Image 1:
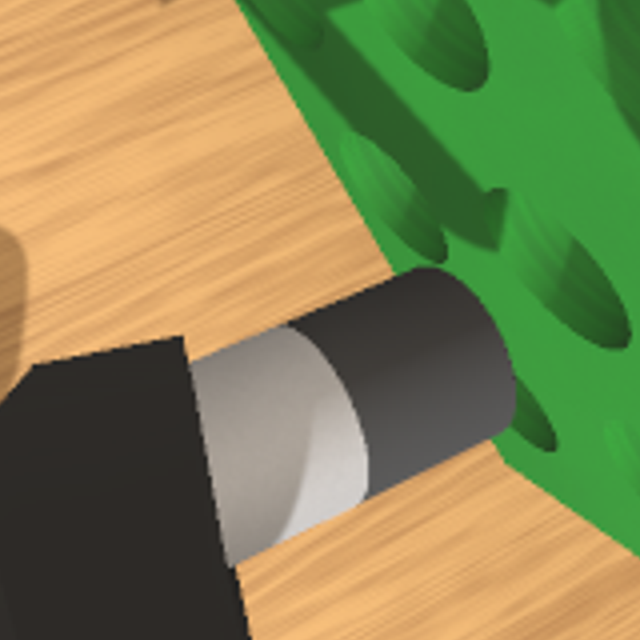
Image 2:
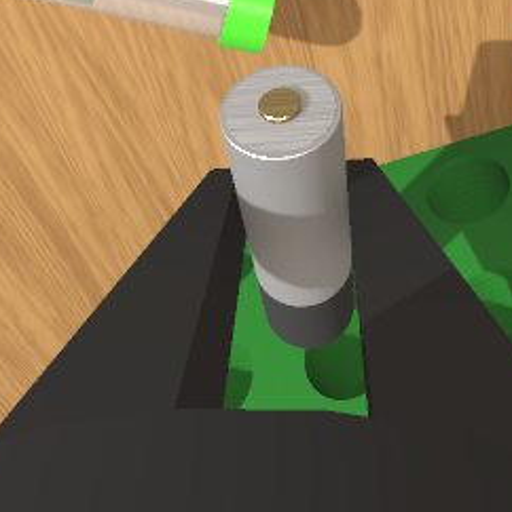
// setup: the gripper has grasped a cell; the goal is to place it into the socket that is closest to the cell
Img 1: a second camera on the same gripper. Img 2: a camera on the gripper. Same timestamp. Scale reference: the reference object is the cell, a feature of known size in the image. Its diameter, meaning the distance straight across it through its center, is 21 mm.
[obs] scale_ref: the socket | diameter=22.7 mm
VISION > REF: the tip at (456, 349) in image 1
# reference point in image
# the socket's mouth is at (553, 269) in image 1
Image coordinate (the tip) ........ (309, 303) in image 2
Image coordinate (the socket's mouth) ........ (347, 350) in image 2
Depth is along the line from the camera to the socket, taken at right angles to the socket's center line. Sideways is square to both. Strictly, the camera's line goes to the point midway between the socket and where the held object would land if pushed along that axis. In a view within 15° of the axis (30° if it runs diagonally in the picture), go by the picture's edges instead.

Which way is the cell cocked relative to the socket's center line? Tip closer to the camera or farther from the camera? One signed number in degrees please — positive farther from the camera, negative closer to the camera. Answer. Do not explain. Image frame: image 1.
17

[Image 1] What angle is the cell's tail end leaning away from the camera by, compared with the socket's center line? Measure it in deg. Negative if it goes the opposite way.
-17

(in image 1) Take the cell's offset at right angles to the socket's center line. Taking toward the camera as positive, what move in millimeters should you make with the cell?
7.0 mm

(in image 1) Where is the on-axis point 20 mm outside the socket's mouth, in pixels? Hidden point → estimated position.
(419, 377)

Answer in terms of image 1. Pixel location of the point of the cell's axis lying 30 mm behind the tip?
(235, 450)

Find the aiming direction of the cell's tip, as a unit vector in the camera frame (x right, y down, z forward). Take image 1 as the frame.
[0.87, -0.29, 0.39]

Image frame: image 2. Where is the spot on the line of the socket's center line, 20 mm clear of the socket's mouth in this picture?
(314, 305)

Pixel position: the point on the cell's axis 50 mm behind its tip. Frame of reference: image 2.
(290, 177)

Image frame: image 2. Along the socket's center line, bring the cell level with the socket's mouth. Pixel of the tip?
(331, 331)

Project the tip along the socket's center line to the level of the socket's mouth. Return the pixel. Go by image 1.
(538, 283)
